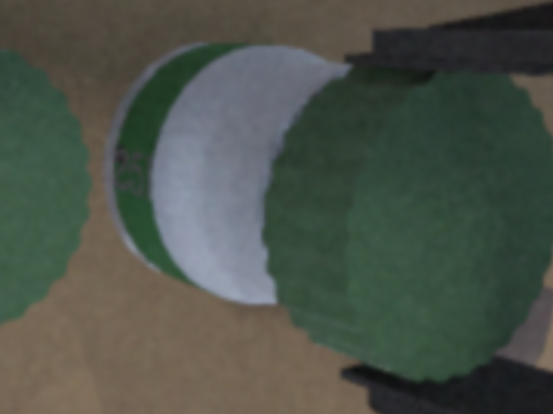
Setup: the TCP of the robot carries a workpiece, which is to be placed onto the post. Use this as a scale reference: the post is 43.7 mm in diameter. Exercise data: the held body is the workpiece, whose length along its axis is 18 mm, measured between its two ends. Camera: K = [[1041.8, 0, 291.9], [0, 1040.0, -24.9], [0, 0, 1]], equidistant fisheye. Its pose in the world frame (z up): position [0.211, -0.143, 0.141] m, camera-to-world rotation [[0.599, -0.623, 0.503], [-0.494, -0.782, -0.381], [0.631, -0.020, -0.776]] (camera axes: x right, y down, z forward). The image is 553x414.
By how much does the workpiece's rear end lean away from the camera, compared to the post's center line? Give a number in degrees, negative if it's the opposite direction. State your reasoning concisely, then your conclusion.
If it were straight, the workpiece would be seen about 45° from end-on
It's seen about 45° from end-on
Its rear end leans 45 - 45 = 0°
Final answer: 0

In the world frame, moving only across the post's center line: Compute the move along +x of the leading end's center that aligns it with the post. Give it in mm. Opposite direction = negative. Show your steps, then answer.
Move down in the image ≈ -1.8 mm, along [-0.82, -0.57, 0.00]
Move farther from the camera ≈ 1.5 mm, along [0.57, -0.82, 0.00]
x: -1.8 × -0.82 + 1.5 × 0.57 = 2.3 mm
Final answer: 2.3

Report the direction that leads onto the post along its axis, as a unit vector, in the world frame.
[0.00, 0.00, -1.00]
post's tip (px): (363, 194)
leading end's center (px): (381, 209)
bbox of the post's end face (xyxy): [264, 71, 447, 315]
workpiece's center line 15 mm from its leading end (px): (449, 222)
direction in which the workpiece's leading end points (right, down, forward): [-0.63, 0.02, 0.78]
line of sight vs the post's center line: 44 deg
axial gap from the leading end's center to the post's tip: 6.3 mm
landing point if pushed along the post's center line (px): (355, 203)
